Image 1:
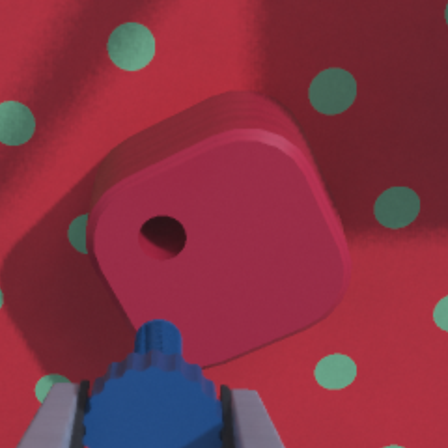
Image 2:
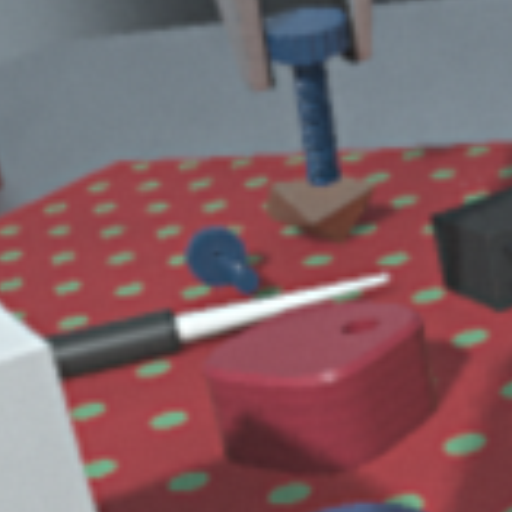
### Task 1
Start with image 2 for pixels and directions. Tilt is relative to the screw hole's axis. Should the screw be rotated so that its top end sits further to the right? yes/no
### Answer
no

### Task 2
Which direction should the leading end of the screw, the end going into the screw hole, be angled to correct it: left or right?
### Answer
right

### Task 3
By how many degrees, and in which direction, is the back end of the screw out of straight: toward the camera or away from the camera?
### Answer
9°, toward the camera

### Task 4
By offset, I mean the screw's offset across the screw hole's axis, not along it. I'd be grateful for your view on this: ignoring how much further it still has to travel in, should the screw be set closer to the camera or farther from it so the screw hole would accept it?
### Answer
closer

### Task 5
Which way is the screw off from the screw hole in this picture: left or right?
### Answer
left

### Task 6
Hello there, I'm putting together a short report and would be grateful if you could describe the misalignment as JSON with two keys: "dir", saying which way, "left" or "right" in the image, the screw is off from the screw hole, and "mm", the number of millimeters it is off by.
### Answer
{"dir": "left", "mm": 0.6}
